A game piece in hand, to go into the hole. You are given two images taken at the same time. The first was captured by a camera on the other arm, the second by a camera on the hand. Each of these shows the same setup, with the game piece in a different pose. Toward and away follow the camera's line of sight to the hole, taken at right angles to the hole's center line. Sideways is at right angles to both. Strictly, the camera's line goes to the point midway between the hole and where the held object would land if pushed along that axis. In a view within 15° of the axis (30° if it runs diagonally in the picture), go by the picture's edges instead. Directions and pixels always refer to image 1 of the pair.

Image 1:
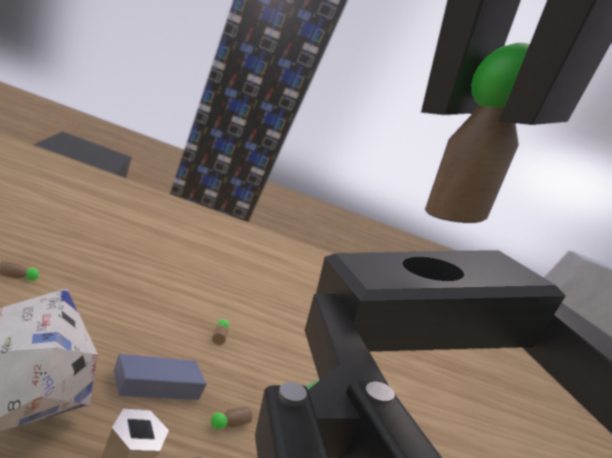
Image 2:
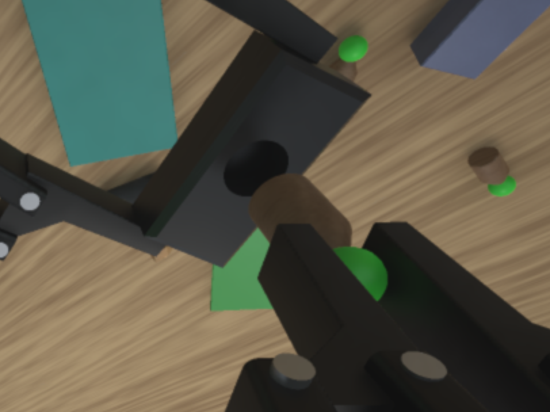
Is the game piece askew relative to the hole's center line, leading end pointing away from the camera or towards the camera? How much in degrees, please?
Towards, 2°
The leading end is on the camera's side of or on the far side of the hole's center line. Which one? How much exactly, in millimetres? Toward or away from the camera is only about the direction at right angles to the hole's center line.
0 mm
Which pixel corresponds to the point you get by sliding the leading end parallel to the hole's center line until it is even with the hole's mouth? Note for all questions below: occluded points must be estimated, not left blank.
(433, 267)
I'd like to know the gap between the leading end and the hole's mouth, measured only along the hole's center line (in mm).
13 mm

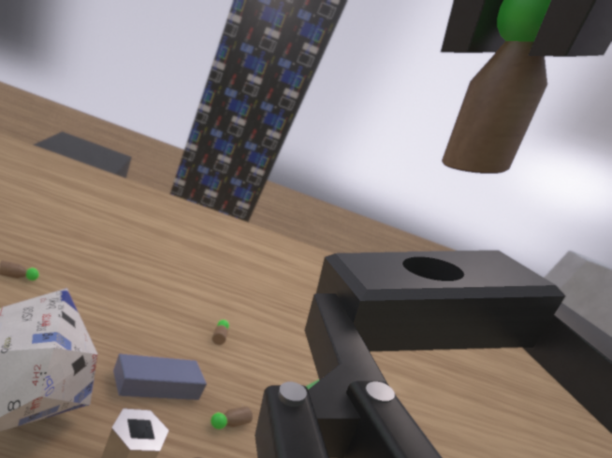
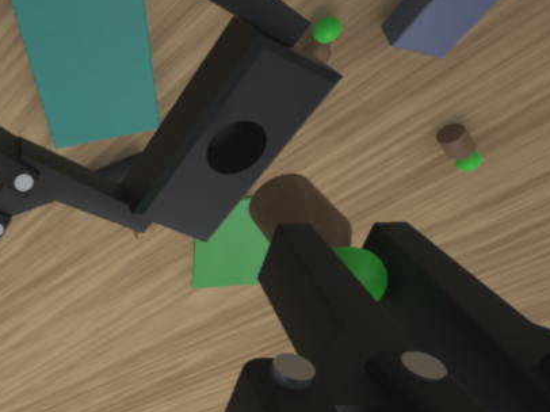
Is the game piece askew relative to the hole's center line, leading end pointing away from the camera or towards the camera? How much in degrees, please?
0°
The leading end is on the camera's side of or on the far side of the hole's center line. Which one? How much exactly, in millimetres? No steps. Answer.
0 mm
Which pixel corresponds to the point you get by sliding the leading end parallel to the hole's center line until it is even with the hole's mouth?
(432, 268)
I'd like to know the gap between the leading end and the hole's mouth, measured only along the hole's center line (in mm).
23 mm
